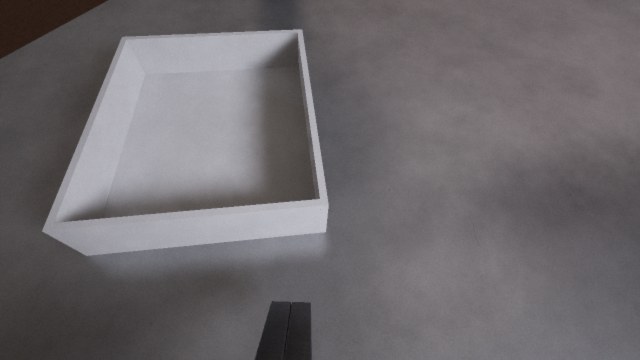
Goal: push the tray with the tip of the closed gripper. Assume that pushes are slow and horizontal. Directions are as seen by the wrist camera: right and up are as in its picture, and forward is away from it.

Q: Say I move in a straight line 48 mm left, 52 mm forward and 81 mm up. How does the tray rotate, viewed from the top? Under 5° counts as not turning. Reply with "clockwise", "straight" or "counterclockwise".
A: straight

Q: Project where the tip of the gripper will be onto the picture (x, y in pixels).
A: (222, 145)
